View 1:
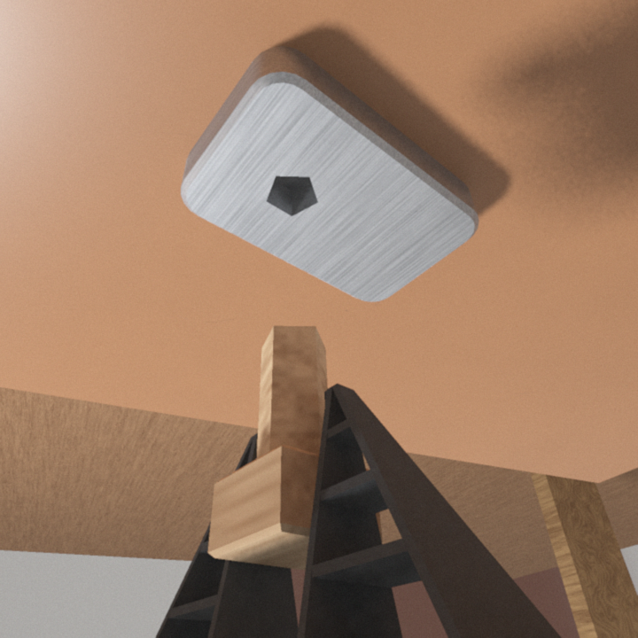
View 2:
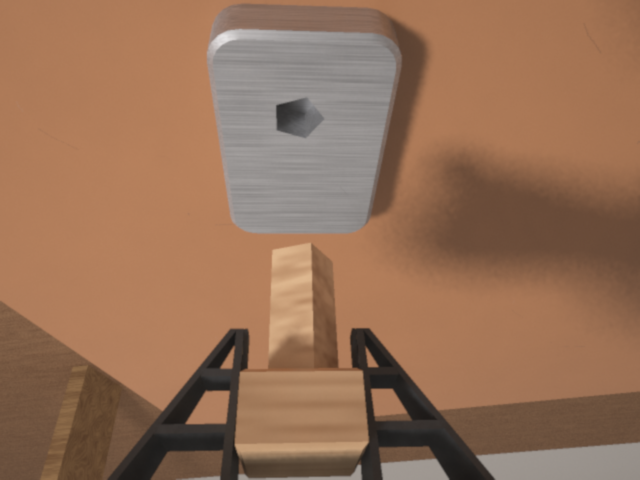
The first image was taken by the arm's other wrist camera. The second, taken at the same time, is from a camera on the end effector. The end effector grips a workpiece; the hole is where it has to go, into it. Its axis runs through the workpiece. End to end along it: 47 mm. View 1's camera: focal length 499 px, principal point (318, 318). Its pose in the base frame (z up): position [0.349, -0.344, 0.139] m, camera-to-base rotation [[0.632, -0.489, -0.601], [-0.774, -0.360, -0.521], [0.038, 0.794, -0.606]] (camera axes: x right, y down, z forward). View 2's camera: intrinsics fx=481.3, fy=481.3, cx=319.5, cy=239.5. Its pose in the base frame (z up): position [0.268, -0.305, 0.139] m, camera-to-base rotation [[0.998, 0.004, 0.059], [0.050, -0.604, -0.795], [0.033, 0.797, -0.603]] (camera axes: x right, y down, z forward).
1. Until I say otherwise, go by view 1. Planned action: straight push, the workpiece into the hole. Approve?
Yes. It's lined up and straight, so slide it straight in.
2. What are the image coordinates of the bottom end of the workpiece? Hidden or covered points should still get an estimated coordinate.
(294, 342)
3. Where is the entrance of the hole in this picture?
(292, 195)
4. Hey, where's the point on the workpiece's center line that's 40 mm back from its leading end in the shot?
(294, 514)
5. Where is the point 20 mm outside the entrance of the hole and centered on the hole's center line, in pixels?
(292, 240)
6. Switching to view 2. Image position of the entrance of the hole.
(298, 118)
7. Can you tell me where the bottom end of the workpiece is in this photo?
(299, 261)
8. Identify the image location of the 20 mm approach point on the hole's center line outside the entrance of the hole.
(298, 162)
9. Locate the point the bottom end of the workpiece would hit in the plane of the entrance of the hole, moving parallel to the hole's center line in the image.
(298, 118)
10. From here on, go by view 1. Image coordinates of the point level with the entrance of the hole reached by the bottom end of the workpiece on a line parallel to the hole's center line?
(292, 194)
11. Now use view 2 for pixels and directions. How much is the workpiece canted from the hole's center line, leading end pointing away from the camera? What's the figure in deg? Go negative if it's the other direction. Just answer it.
0
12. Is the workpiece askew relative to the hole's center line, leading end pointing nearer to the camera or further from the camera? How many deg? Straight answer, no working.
0°
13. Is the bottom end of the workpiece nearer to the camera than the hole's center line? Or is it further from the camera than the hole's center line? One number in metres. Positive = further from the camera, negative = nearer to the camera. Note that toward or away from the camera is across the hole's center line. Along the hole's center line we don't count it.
0.000
